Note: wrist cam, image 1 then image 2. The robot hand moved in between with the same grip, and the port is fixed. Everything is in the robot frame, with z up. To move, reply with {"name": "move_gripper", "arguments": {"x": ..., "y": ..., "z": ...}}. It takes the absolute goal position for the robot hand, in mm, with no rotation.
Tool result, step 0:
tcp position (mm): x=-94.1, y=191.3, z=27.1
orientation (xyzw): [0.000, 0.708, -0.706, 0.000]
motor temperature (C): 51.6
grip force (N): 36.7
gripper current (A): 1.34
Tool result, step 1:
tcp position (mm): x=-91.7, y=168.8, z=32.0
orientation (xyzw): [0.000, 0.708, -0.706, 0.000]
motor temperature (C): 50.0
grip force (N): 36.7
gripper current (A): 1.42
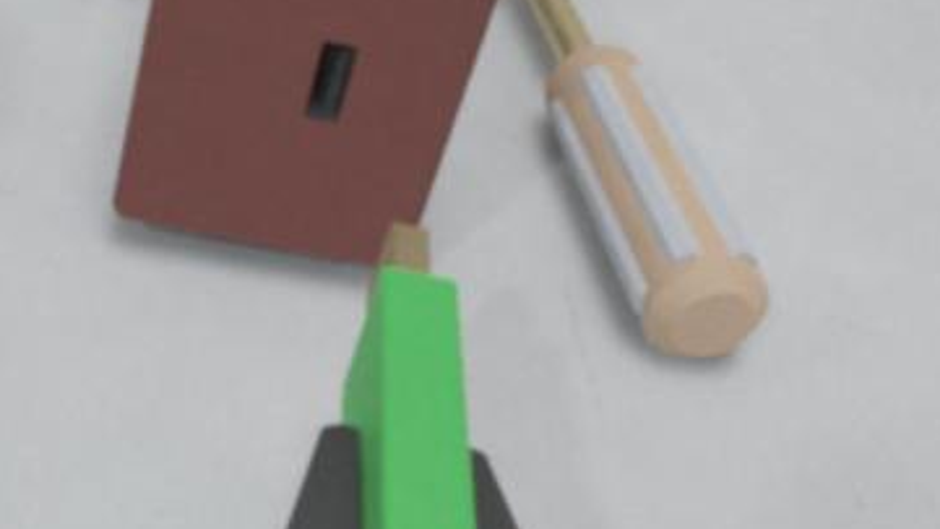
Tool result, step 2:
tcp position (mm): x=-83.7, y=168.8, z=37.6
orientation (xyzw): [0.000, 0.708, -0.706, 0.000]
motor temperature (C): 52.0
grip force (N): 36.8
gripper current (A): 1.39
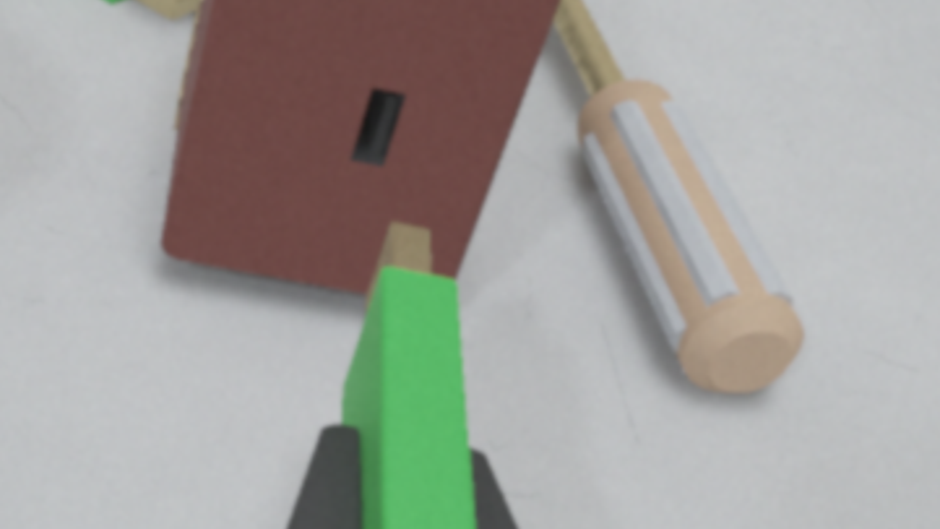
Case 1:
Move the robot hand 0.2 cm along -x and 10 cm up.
{"name": "move_gripper", "arguments": {"x": -85.7, "y": 168.8, "z": 137.6}}

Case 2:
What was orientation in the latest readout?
[0.000, 0.708, -0.706, 0.000]

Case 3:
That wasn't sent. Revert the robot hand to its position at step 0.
{"name": "move_gripper", "arguments": {"x": -94.1, "y": 191.3, "z": 27.1}}
